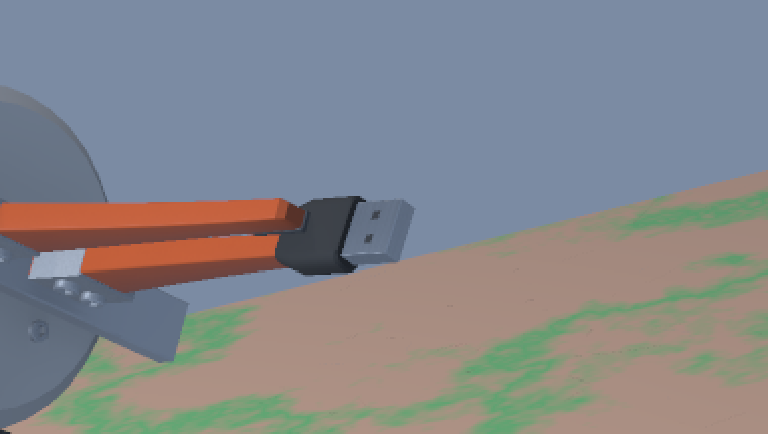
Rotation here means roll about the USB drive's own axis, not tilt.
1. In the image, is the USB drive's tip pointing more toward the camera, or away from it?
toward

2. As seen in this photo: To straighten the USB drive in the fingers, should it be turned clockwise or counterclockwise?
counterclockwise

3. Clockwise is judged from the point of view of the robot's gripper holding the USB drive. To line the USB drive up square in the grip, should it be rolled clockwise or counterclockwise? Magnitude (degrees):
6° clockwise
